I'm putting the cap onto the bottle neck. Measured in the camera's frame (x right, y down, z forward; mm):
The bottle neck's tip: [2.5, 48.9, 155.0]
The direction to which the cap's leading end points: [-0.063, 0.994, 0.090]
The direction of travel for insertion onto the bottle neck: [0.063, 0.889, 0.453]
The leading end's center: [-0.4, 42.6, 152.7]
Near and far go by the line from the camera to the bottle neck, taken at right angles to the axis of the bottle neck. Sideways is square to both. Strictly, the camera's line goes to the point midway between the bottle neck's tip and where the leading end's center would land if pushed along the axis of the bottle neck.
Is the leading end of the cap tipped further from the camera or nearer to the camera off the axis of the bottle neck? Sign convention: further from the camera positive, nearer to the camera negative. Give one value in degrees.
-22
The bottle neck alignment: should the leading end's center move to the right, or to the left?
right
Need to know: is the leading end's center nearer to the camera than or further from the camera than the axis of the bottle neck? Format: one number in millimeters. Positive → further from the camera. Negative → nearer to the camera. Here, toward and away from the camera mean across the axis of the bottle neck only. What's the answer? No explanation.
0.9
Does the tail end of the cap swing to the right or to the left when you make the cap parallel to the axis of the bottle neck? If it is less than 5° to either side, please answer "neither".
left
